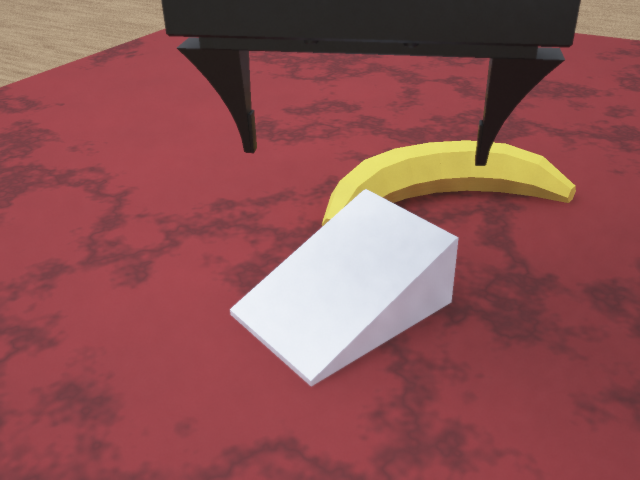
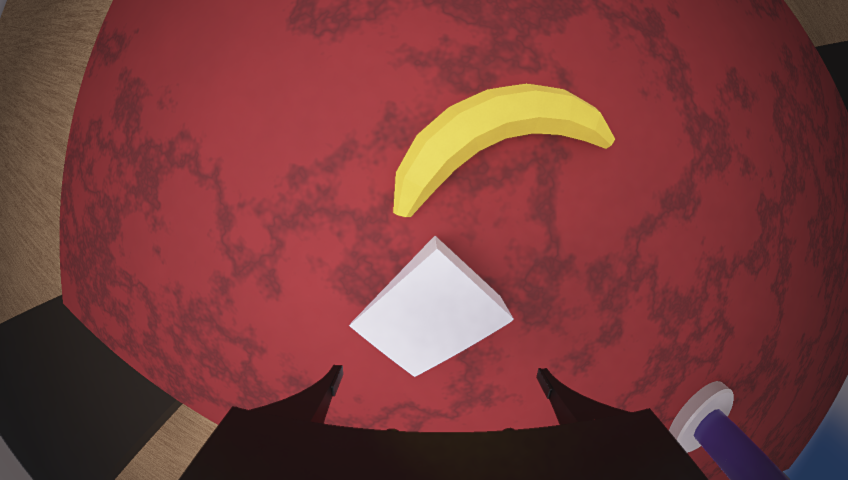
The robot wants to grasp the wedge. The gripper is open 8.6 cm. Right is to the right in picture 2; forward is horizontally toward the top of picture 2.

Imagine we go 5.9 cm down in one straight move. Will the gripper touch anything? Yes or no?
No
